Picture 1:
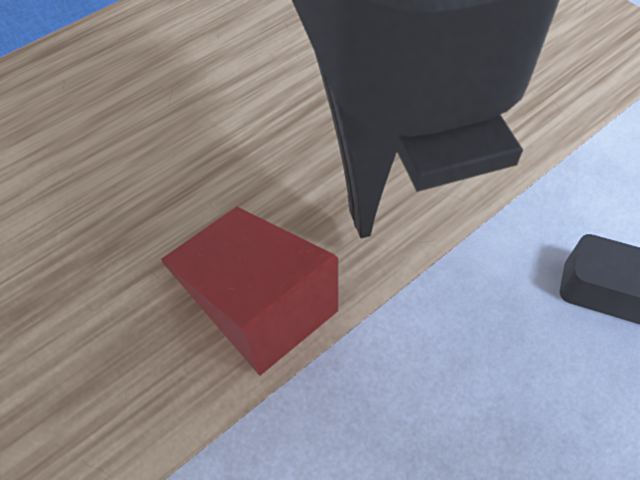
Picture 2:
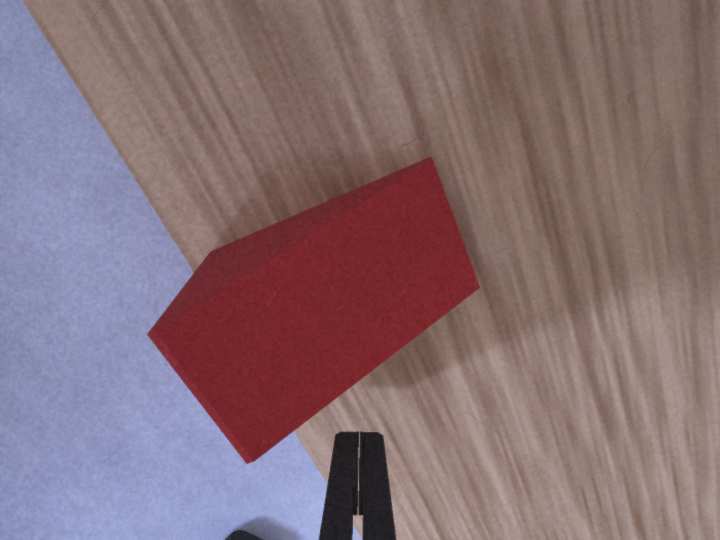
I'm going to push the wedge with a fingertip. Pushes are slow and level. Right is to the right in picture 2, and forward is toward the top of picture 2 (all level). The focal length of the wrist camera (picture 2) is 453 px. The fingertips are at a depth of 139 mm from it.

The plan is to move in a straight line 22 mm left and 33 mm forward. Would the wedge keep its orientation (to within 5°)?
No.
